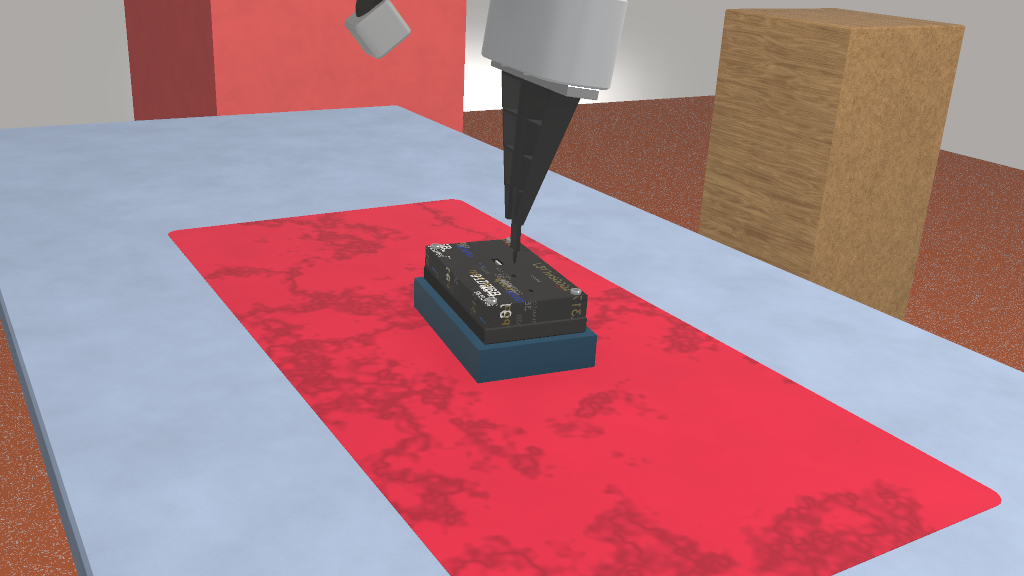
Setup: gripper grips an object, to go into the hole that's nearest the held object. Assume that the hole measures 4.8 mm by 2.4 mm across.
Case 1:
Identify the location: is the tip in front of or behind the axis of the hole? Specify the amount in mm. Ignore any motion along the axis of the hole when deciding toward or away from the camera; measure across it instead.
0 mm
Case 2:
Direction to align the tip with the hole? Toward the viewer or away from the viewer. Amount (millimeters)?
0 mm
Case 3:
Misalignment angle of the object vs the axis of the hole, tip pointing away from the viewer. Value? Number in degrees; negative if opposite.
0
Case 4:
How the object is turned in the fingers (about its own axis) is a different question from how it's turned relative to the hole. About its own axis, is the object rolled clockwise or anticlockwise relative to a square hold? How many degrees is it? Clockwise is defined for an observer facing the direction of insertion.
Unclear from this view: probably between 58° clockwise and 12° anticlockwise. I'd look again from closer, or from another side.
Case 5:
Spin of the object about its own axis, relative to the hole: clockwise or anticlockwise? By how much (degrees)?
Can't tell exactly from this view: probably between 34° clockwise and 37° anticlockwise. A closer look or another angle would help.
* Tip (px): [514, 262]
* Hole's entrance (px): [513, 275]
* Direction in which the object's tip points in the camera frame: [-0.05, 0.94, 0.35]
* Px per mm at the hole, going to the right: 1.6
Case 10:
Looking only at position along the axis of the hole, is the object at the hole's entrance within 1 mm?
No
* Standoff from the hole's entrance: 9 mm
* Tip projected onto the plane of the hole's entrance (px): [513, 275]
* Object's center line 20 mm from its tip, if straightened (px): [515, 232]
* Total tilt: 0°
